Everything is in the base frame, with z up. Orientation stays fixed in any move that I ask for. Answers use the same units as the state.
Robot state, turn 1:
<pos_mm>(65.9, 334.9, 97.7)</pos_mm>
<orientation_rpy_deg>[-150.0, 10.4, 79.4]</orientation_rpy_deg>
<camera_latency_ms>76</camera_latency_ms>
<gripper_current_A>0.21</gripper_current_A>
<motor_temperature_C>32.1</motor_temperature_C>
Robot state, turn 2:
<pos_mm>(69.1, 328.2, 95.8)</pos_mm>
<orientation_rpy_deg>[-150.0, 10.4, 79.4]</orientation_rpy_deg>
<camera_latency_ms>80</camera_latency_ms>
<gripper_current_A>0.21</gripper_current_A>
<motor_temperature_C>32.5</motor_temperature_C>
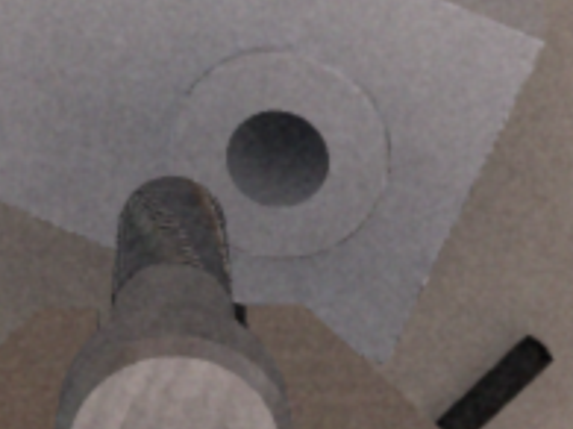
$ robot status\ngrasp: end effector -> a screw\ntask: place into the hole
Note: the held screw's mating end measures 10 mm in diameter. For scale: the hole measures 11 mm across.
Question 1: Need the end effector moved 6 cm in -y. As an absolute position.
(69.1, 268.2, 95.8)

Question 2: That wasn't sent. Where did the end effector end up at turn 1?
(65.9, 334.9, 97.7)

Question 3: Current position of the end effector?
(69.1, 328.2, 95.8)
